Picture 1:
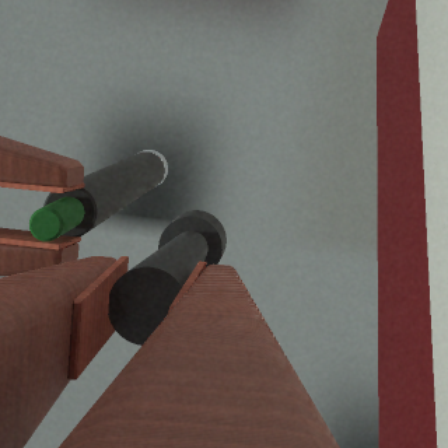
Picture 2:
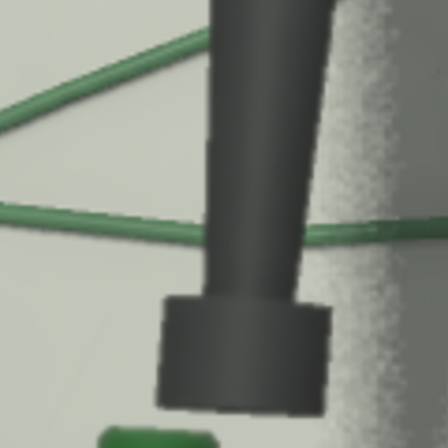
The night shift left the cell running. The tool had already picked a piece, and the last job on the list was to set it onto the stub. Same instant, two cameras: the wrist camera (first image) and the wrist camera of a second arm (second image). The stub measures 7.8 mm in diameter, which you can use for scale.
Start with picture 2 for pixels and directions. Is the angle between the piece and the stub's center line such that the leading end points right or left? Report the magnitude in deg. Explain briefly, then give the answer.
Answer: Leading end at (240, 413)
30 mm back along its center line: (269, 48)
If it were straight, that would be at (269, 48)
The difference has a component of 0.0 px left
At about 12.25 px/mm, that's 0.0 / 12.25 = 0.0 mm
Its back end leans asin(0.0 / 30) = 0° that way
Answer: 0°
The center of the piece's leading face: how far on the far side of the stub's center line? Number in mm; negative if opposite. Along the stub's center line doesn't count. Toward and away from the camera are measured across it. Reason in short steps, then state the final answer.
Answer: Picture 2: leading end at (240, 413), stub at (160, 429)
Picture 1: leading end at (196, 240), stub at (45, 225)
Let g be the gap along the axis, d the offset away from picture 2's camera, and s the offset to the right in picture 2
s ≈ 5.6 mm
In picture 2 it looks 1.6 mm out along the axis: 1.0 g - 0.01 d = 1.6
In picture 1 it looks -26.2 mm out along the axis: 0.34 g - 0.85 d + 0.39 s = -26.2
Solving: g = 1.9 mm, d = 34.2 mm
Answer: 34.2
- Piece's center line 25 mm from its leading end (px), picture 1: (177, 265)
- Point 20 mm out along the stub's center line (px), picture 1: (13, 242)
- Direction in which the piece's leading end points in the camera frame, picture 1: [-0.01, -0.02, 1.00]
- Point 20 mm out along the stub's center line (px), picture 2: (186, 127)
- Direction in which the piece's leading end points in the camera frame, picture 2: [-0.05, 0.99, -0.16]
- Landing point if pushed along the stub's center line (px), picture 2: (238, 437)
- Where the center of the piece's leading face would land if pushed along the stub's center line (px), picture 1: (197, 238)
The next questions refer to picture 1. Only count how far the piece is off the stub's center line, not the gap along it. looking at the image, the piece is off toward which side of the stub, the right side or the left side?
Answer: the right side
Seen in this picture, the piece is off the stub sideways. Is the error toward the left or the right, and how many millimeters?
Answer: Toward the right, 34.3 mm
